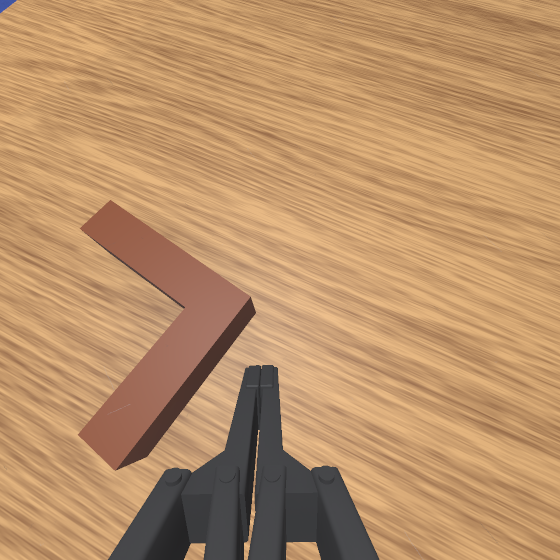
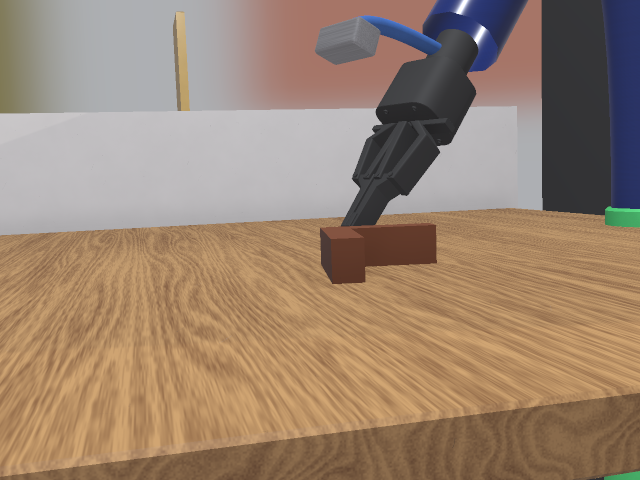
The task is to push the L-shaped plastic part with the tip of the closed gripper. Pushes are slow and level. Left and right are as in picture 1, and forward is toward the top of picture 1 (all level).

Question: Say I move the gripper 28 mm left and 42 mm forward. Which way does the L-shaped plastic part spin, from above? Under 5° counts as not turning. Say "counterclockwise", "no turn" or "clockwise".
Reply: counterclockwise
